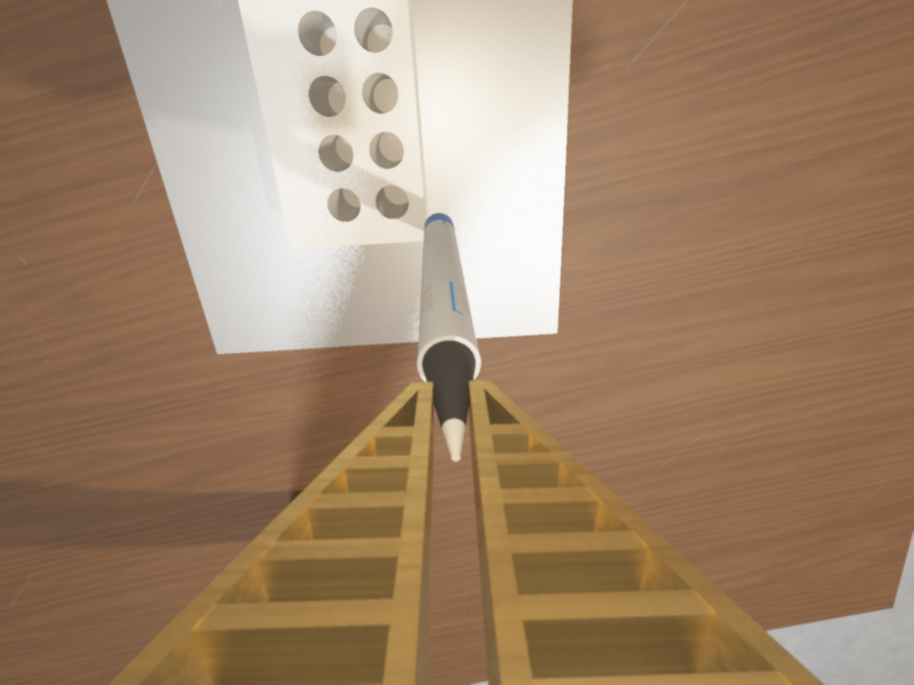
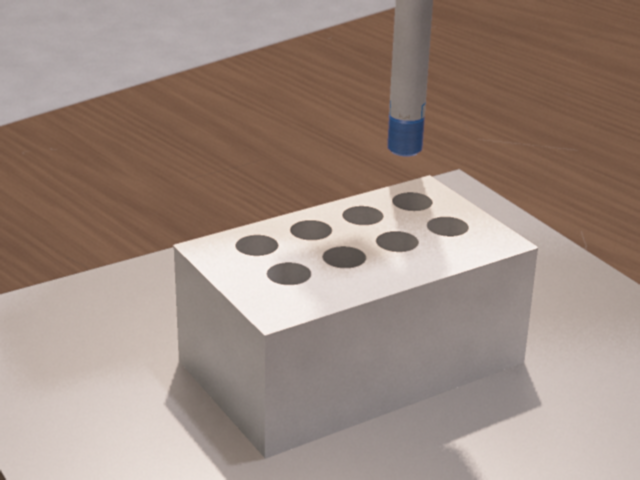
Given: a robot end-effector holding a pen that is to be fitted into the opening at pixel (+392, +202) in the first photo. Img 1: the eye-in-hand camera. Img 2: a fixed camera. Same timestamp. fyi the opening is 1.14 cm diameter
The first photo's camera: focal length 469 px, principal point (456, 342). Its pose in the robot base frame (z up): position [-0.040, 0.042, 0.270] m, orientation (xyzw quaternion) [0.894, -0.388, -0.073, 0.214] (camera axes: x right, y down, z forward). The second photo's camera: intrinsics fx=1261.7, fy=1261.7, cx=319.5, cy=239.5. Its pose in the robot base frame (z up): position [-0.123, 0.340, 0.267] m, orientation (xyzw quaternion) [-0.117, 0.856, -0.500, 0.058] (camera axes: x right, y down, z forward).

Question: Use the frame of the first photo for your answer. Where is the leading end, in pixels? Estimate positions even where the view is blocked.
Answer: (439, 227)
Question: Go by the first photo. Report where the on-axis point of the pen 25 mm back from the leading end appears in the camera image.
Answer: (440, 248)
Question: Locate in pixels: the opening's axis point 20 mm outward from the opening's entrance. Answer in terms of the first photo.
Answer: (386, 213)
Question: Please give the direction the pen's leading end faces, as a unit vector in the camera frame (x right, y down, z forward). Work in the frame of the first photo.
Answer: [-0.05, -0.46, 0.89]
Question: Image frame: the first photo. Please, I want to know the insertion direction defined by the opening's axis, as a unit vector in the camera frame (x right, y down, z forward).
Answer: [-0.04, -0.44, 0.90]
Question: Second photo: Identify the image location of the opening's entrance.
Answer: (412, 201)
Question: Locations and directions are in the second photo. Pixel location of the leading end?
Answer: (404, 150)
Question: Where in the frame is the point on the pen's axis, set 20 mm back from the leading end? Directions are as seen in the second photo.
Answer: (408, 84)
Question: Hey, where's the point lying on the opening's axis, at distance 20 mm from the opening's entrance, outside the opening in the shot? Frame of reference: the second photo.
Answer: (416, 135)
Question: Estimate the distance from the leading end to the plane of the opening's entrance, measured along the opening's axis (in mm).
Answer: 7.4
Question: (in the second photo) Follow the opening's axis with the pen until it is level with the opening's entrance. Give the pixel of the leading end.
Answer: (403, 173)
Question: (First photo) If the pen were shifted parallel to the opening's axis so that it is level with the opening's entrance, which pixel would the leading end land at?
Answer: (439, 222)
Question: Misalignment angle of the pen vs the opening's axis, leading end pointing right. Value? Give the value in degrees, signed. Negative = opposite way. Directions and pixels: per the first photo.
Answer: -1
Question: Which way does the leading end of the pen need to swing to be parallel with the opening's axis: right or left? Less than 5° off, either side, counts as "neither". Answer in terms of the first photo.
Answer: neither
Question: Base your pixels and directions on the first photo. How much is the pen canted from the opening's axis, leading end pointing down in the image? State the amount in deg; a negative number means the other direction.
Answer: -1
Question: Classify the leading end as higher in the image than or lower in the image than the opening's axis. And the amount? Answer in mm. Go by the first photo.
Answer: 6.9 mm lower
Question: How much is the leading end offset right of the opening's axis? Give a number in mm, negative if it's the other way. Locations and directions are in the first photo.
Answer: 15.8
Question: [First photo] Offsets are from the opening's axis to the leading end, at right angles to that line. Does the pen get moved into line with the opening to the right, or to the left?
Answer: left
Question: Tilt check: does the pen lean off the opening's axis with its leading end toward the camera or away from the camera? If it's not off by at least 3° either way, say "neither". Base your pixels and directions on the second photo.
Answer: neither
